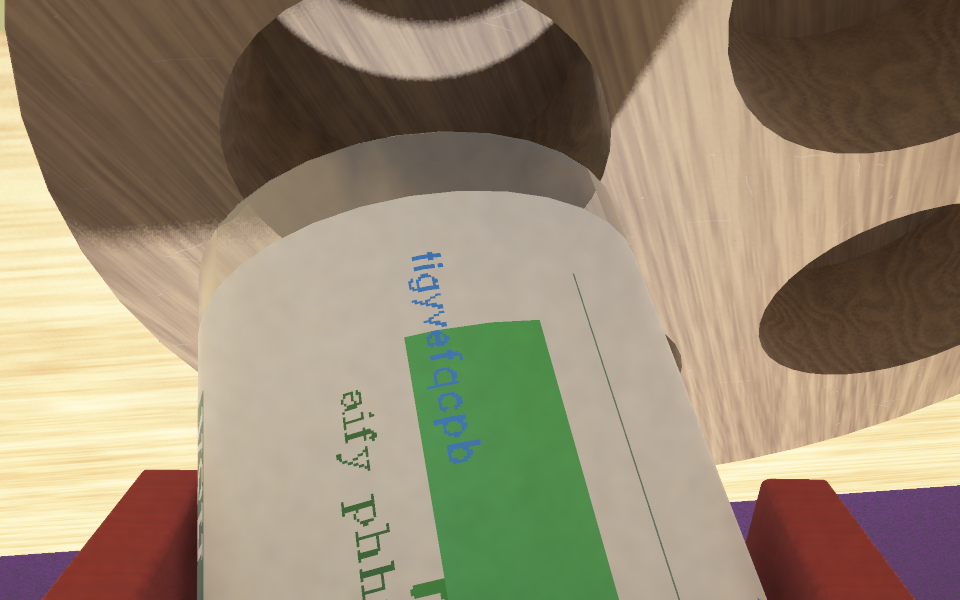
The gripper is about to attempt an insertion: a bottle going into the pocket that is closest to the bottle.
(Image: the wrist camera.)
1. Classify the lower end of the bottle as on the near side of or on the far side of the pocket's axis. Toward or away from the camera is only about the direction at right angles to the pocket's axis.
far side
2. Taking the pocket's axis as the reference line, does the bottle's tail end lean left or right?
right
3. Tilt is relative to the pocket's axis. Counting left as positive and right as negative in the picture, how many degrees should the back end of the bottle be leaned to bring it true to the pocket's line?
9°
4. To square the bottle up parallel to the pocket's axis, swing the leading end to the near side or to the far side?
far side
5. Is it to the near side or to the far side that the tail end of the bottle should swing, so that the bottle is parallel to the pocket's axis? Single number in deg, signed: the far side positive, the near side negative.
-6
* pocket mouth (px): (420, 161)
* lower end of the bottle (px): (417, 268)
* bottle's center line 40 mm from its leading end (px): (476, 578)
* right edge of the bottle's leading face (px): (594, 245)
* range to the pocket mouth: 10.5 cm
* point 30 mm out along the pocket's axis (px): (422, 324)
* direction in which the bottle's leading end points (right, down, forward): [-0.20, -0.84, 0.50]
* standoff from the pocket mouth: 19 mm
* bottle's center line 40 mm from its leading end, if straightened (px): (418, 575)
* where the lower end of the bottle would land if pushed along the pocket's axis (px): (417, 172)
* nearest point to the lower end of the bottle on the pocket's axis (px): (421, 257)
